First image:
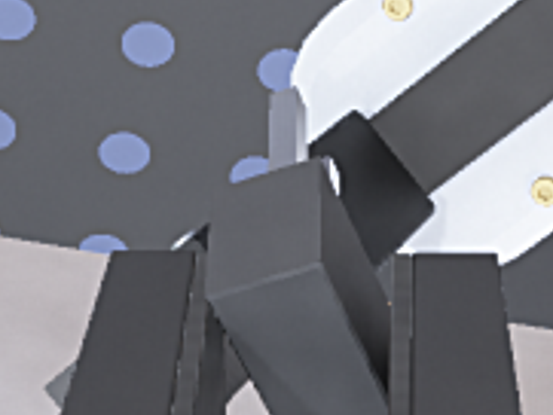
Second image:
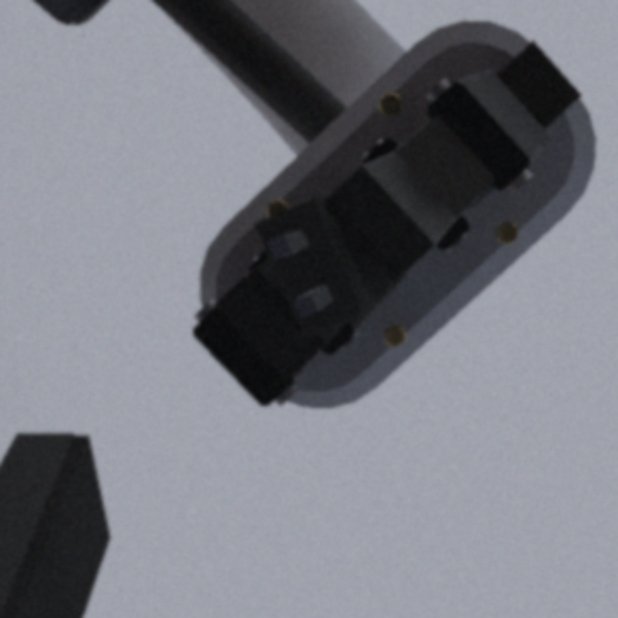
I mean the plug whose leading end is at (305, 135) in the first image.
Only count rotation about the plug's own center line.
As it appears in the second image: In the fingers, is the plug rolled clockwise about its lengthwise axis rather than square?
yes

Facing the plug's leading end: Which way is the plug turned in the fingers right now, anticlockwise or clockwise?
clockwise

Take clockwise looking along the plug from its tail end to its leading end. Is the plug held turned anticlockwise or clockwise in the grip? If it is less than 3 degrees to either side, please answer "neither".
anticlockwise

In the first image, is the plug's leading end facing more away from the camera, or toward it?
away

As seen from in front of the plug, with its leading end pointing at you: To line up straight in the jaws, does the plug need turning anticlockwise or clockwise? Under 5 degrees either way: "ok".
anticlockwise
